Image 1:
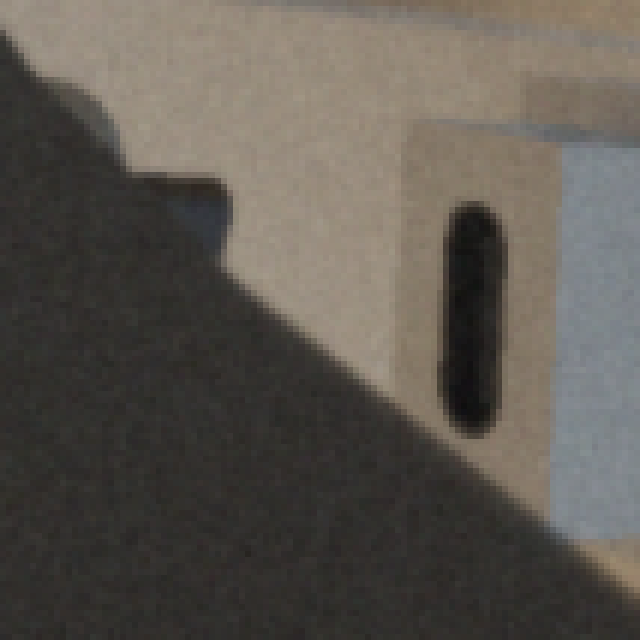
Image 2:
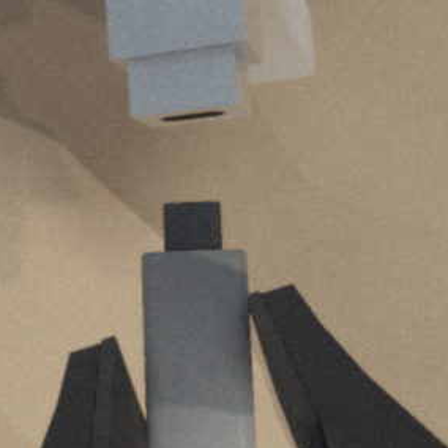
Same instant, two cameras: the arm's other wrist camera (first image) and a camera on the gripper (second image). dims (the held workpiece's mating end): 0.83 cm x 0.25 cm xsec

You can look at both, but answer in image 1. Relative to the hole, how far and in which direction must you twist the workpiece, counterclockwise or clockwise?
Twist it 13° counterclockwise.
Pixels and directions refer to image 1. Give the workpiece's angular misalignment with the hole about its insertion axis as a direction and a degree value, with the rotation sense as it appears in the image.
clockwise 13 deg
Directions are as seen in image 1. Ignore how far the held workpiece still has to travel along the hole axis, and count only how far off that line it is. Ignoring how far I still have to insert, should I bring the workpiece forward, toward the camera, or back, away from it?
I should bring it forward.
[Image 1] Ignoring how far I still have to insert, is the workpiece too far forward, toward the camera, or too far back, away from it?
It's too far back.
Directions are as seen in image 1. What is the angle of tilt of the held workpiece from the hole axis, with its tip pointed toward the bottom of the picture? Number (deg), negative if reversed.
1
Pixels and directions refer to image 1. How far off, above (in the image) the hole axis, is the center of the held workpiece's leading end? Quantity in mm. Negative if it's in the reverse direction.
1.5
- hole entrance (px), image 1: [472, 319]
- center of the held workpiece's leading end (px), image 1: [202, 276]
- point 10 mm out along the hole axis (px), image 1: [268, 315]
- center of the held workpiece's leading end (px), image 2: [191, 202]
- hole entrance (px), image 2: [192, 116]
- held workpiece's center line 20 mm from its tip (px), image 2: [197, 344]
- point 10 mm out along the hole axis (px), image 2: [196, 185]
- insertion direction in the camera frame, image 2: [-0.06, -0.99, 0.11]
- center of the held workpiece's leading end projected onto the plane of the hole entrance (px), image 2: [186, 118]
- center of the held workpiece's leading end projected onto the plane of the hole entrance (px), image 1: [452, 282]
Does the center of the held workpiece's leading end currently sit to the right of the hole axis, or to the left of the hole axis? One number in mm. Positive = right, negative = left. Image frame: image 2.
-0.9
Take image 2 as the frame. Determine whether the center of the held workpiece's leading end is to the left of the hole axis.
yes
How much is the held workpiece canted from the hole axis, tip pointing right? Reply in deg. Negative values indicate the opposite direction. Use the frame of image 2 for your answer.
1
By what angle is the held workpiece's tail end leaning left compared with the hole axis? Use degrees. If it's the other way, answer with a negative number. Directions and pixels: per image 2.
1
